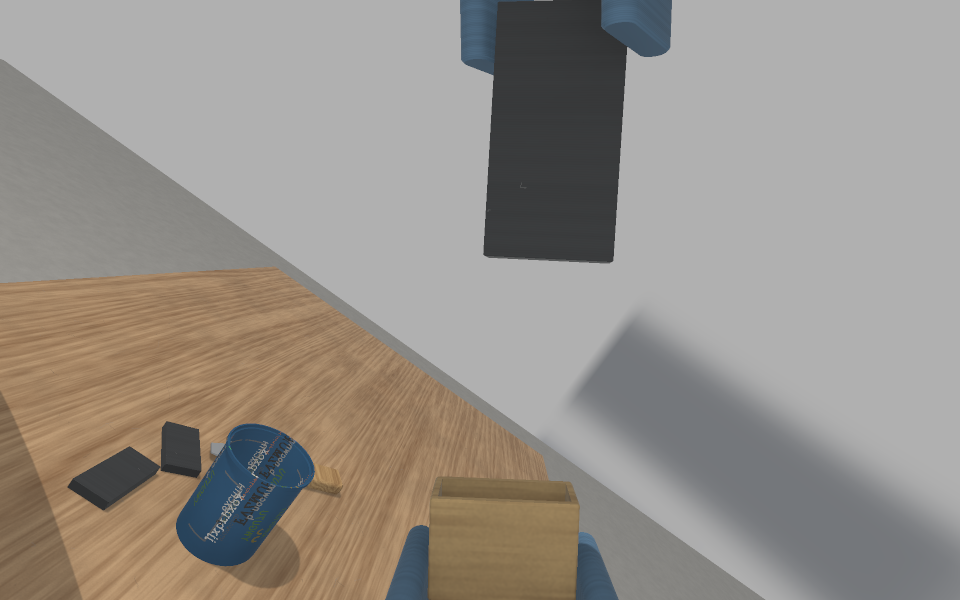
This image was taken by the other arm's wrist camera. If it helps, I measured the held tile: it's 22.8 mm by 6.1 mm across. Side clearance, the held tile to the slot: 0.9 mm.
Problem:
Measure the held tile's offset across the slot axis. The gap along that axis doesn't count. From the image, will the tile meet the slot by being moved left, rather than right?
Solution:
Yes
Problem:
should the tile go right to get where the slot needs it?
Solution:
no
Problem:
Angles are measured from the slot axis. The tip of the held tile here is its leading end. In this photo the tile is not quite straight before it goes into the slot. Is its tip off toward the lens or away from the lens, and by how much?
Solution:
Toward the lens, 2°
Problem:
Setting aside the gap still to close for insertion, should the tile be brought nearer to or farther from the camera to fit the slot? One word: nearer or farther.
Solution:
farther
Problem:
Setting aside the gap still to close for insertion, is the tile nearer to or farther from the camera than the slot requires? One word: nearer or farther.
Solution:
nearer
